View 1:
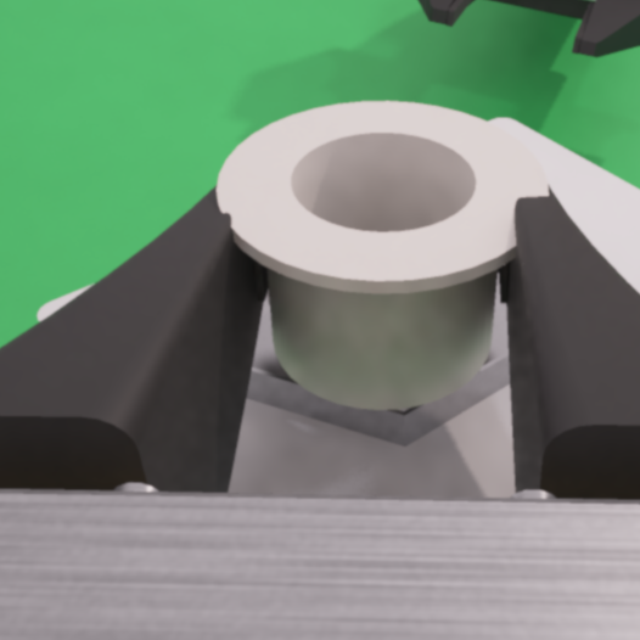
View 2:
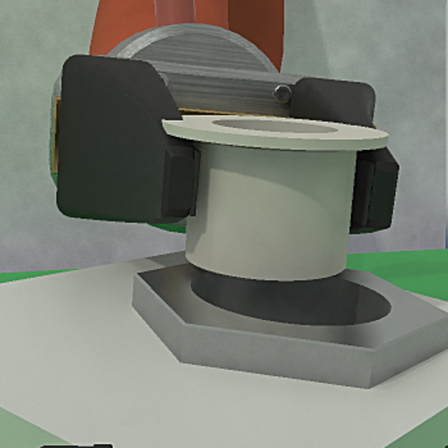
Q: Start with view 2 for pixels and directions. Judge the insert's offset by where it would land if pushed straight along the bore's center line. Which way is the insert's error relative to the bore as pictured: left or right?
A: Left
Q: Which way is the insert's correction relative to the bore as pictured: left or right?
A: Right
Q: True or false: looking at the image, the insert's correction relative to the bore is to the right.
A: True
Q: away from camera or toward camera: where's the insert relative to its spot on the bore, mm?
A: away from camera, 15 mm
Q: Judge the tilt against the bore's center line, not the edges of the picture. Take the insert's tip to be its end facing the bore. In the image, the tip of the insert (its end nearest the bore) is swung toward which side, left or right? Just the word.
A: right
